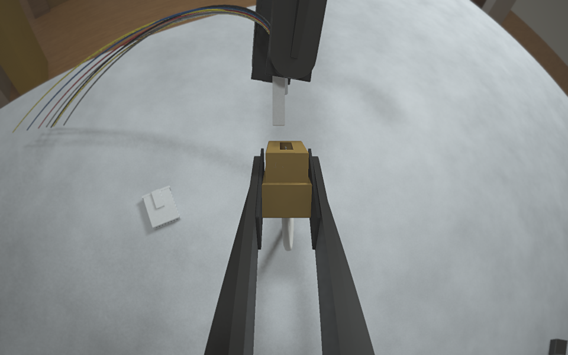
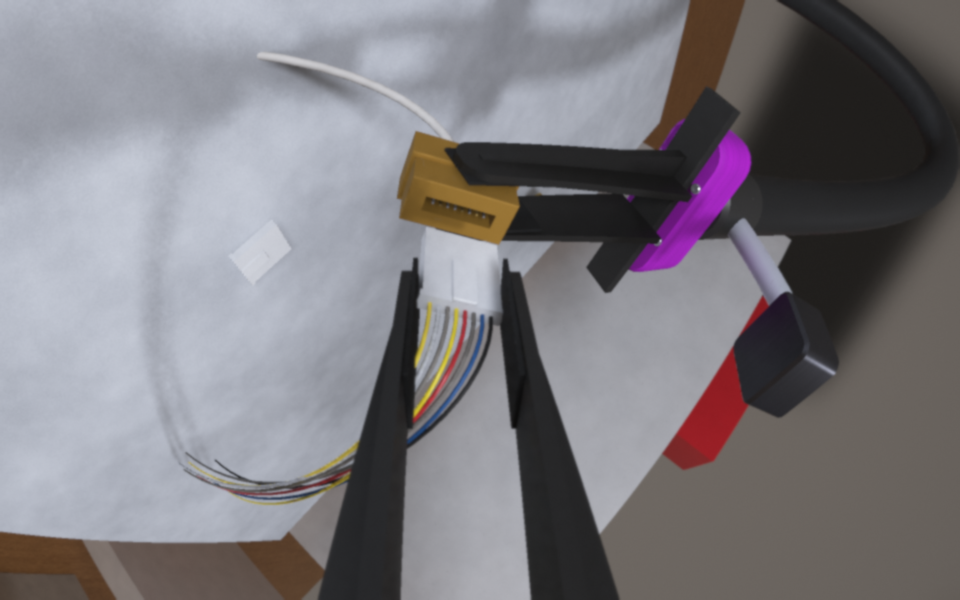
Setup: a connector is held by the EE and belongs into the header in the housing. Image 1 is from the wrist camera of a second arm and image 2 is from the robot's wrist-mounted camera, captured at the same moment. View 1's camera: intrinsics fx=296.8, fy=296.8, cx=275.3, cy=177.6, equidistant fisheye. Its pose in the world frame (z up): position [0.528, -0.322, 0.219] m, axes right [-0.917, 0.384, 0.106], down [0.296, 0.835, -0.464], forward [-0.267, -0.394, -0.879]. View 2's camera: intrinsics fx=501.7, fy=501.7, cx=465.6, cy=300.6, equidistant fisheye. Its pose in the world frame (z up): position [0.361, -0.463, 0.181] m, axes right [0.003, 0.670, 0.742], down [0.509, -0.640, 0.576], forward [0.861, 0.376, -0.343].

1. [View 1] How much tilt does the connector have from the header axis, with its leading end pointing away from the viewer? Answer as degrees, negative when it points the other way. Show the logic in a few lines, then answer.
If it were straight, the connector would be seen about 86° from end-on
It's seen about 86° from end-on
Its back end leans 86 - 86 = 0°
=> 0
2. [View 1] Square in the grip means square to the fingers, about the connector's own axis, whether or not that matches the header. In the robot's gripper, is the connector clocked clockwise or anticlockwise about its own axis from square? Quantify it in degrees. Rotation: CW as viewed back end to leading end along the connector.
clockwise, 18°
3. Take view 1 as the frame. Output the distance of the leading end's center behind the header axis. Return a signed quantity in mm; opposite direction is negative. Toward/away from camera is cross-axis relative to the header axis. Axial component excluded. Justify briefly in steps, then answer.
View 1: leading end at (278, 123), header at (286, 145)
View 2: leading end at (459, 241), header at (458, 212)
Let g be the gap along the axis, d the offset away from view 1's camera, and s the offset to the right in view 1
s ≈ -3.4 mm
In view 1 it looks 9.8 mm out along the axis: 0.99 g + 0.14 d = 9.8
In view 2 it looks 0.1 mm across the axis (right is positive): -0.93 d + 0.36 s = 0.1
Solving: g = 10.1 mm, d = -1.4 mm
=> -1.4
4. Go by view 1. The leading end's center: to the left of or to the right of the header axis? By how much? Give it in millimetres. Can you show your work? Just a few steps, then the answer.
Leading end at (278, 123), header at (286, 145)
Gap along the axis ≈ 10.1 mm
Pushed straight in, it lands at (278, 146)
Its miss has a component of 7.5 px to the left
Scale that way ≈ 2.2 px/mm
Offset = 7.5 / 2.2 = 3.4 mm
=> left, 3.4 mm
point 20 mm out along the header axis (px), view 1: (286, 101)
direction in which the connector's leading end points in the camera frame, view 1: [0.00, 0.97, 0.25]
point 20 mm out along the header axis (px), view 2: (459, 253)
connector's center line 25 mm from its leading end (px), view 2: (460, 299)
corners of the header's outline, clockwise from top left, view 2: (426, 196), (496, 215), (489, 228), (421, 210)
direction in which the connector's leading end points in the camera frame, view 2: [-0.02, -0.73, 0.69]
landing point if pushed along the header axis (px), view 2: (459, 221)
